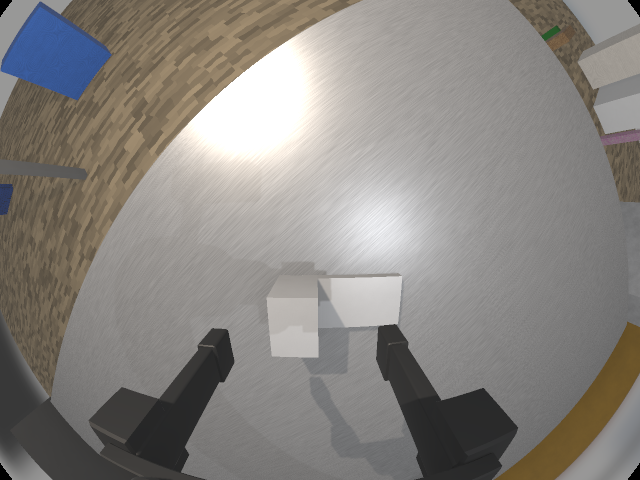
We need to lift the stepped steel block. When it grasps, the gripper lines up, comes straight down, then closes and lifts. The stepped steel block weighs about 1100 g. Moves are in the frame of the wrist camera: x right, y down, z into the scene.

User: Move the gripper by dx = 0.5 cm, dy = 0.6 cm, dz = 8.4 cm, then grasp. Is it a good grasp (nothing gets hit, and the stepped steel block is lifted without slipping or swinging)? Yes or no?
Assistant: Yes

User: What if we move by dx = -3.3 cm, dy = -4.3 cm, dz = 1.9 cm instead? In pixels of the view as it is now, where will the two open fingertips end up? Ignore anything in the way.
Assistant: (189, 262) and (312, 259)

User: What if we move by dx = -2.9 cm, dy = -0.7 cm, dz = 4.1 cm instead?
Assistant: (213, 309) and (320, 310)

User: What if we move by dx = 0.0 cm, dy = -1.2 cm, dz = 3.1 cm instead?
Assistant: (246, 310) and (366, 306)

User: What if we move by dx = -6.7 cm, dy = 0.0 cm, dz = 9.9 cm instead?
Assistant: (203, 297) and (278, 298)

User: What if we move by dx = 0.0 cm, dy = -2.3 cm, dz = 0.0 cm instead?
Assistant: (228, 305) and (379, 300)

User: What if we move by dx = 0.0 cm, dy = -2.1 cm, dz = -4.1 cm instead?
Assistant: (189, 337) and (406, 334)

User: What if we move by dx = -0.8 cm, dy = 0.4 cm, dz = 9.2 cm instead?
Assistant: (258, 308) and (344, 305)

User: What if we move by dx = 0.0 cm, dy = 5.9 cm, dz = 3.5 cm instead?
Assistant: (256, 395) and (360, 394)
